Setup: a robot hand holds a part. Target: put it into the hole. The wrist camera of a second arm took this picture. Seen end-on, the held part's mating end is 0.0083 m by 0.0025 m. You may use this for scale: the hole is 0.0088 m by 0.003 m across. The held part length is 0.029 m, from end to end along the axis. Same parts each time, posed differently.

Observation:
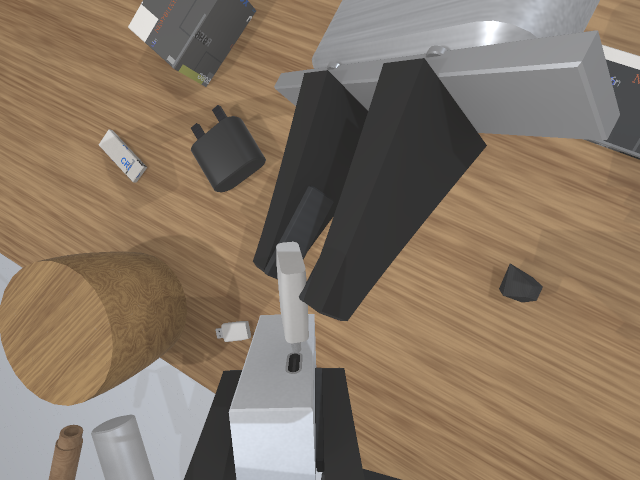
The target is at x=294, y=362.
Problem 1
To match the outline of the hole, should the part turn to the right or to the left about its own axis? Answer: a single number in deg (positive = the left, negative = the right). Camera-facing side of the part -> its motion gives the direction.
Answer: 11

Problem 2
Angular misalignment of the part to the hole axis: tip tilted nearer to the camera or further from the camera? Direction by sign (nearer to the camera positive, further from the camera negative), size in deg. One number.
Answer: -16

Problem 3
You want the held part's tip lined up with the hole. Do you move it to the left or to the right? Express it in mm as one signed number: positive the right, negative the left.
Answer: -0.6

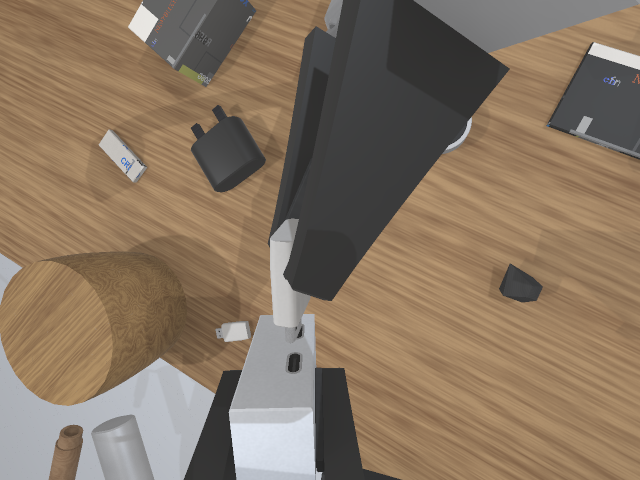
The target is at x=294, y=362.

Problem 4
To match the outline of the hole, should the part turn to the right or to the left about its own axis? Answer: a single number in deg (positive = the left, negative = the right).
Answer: -13

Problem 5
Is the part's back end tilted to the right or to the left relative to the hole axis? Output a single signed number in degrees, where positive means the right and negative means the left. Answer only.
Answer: 1

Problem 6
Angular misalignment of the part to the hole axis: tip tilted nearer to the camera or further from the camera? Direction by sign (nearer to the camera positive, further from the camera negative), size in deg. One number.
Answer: -9

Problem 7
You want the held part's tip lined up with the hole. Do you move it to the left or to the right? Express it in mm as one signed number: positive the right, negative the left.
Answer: -0.3

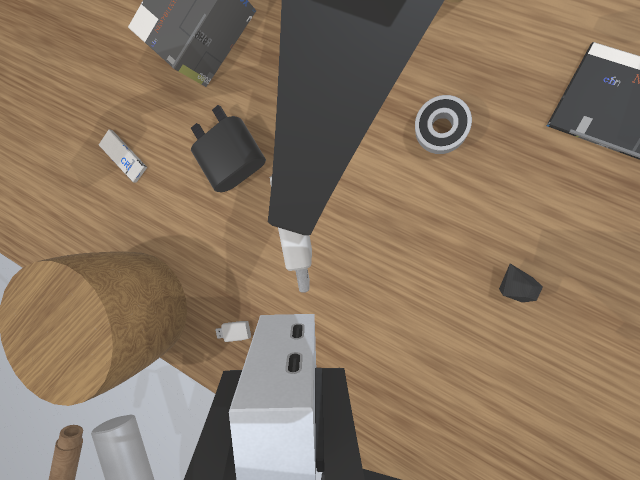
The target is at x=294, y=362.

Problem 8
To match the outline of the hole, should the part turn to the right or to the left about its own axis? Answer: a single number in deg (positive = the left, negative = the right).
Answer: 0

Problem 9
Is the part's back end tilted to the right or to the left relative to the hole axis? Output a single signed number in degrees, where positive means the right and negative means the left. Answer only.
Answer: -7

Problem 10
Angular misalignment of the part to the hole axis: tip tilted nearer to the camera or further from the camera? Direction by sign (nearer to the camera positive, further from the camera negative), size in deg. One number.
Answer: 1

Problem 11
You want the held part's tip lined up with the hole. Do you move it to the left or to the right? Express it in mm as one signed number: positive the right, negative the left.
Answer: -3.7

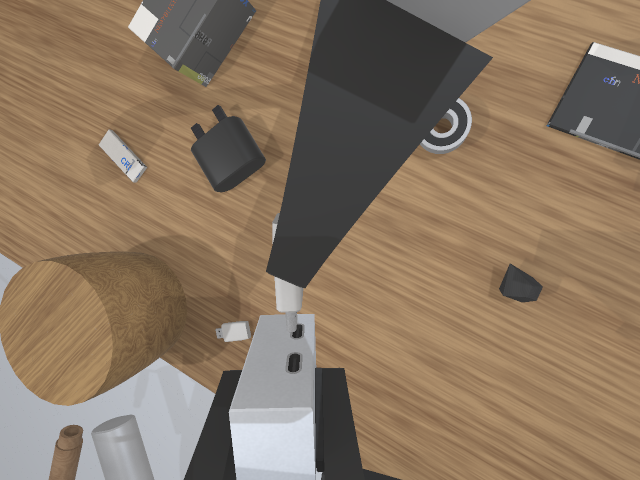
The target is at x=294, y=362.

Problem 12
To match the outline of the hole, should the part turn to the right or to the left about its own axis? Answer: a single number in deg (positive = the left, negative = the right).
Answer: 0

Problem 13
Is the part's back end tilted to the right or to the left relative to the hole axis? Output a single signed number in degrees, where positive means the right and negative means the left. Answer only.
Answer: 0

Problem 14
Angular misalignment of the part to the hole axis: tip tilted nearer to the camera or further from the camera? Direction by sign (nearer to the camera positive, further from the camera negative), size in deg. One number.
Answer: 0

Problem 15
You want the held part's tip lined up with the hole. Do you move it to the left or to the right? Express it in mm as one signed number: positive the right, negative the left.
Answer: 0.0

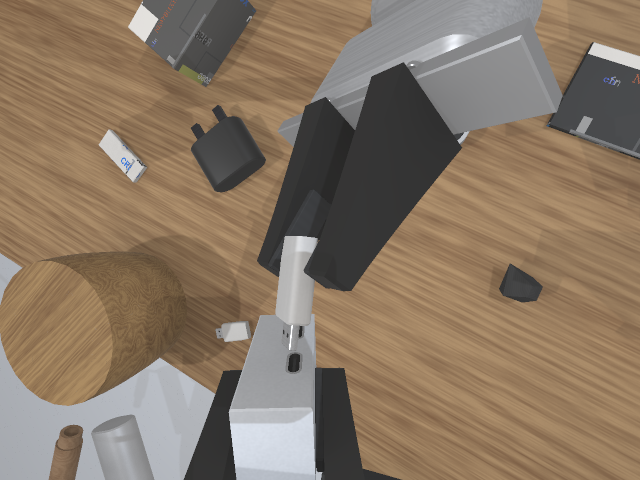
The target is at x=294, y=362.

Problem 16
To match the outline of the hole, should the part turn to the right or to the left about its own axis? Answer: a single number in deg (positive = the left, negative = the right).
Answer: 20

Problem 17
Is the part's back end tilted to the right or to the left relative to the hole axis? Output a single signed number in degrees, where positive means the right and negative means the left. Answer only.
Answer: 9

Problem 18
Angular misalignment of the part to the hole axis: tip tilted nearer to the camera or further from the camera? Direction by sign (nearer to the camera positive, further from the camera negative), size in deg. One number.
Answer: 17

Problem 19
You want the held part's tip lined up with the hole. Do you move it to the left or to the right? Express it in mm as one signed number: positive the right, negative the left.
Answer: 1.2

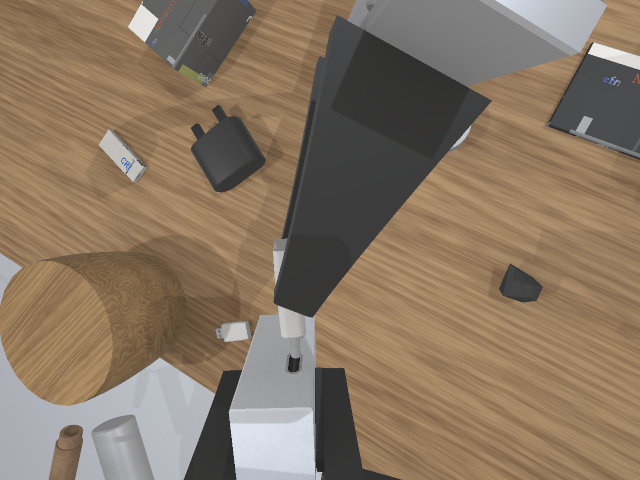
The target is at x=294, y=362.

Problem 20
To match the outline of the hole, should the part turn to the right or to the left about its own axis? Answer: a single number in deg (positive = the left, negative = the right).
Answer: 5

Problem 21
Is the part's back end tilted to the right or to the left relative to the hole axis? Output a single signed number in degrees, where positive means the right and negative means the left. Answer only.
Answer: -3

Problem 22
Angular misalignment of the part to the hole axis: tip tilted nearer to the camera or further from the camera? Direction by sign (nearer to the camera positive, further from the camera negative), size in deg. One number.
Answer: 3

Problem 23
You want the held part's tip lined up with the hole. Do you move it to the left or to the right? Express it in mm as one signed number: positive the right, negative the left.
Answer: -0.6

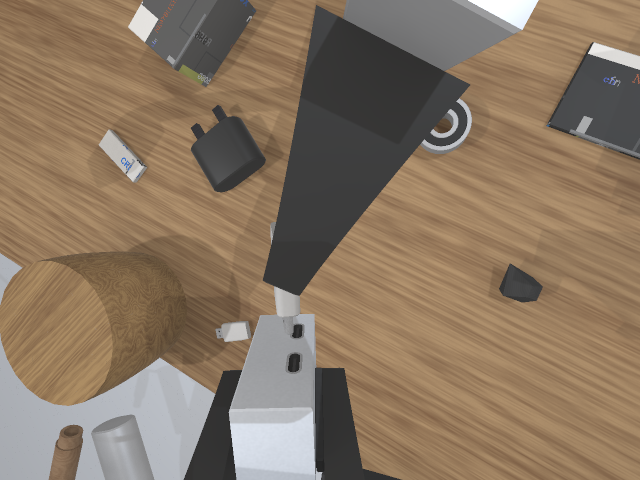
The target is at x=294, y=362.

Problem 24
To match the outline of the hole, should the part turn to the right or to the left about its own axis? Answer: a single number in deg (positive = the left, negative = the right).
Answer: 10

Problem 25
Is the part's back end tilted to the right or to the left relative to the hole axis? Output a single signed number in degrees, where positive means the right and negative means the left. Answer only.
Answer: 0

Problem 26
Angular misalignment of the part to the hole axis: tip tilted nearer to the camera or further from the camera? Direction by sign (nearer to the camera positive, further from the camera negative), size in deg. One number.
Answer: -4

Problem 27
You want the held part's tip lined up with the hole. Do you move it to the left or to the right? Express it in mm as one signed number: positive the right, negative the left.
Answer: 1.1

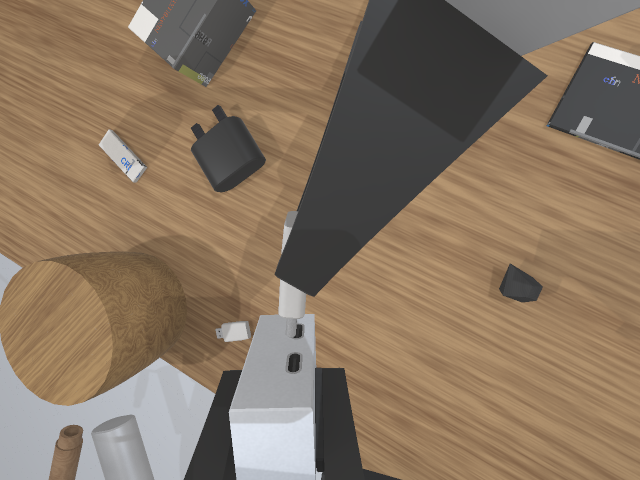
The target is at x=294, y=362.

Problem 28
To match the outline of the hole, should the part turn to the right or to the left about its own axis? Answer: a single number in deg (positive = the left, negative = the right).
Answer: 0

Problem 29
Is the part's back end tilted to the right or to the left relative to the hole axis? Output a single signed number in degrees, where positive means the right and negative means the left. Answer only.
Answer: 6

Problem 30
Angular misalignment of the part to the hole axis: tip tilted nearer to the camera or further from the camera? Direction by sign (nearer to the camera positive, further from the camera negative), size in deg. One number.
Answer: -4

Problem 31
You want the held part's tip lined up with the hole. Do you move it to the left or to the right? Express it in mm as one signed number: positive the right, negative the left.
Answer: 0.3
